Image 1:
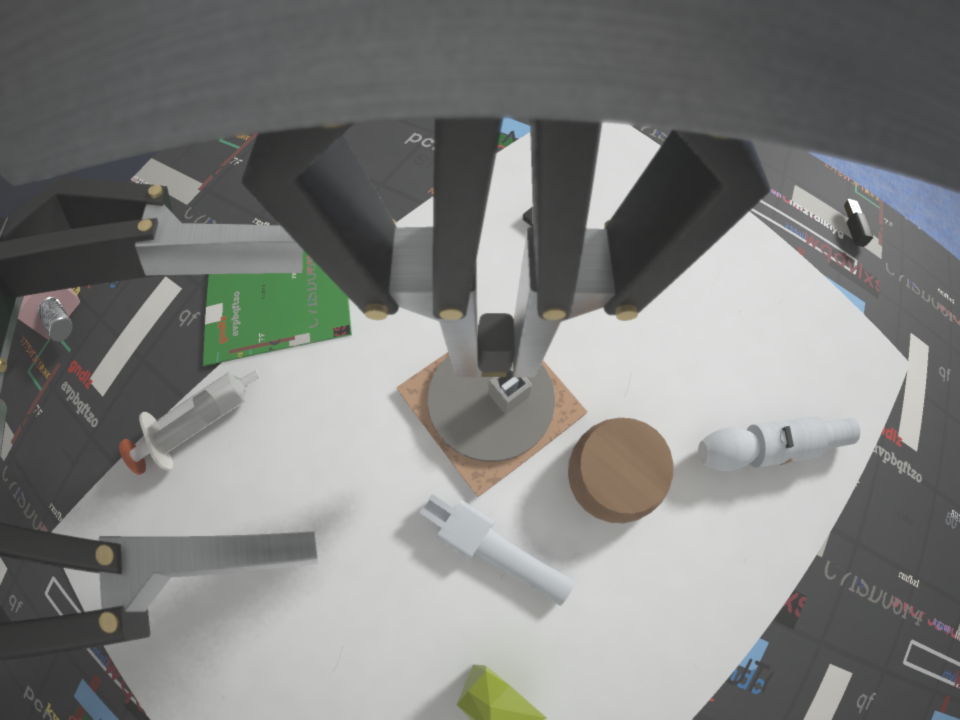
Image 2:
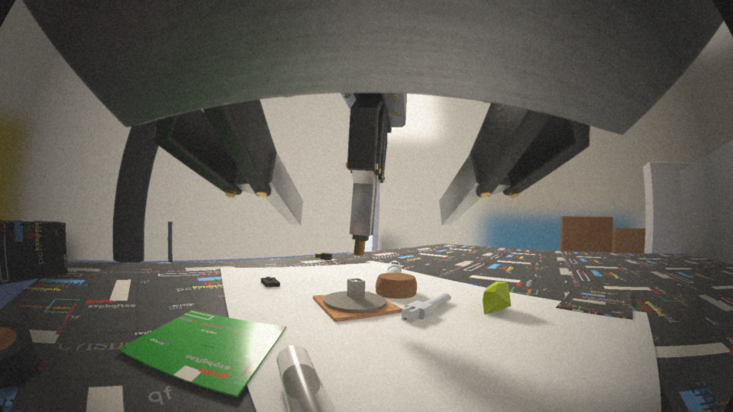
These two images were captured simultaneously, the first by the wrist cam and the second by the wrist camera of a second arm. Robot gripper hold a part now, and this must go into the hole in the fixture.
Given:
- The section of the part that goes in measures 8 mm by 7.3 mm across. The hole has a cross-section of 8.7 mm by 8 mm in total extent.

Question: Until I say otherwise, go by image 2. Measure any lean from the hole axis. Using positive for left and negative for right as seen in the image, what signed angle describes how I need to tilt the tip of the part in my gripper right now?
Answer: -4°

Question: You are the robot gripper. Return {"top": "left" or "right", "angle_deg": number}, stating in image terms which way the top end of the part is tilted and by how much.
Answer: {"top": "right", "angle_deg": 4}

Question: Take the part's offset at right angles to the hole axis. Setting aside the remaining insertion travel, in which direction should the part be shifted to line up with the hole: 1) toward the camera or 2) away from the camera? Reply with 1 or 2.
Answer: 2

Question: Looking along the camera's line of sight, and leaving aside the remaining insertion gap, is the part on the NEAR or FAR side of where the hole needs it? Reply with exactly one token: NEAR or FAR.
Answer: NEAR

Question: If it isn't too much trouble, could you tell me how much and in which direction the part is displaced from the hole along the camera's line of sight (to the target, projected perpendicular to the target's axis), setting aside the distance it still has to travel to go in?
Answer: 7.1 mm toward the camera

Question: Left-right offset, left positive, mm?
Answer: -1.3 mm

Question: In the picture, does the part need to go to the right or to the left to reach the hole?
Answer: It needs to go to the left.

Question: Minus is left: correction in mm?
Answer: -1.3 mm
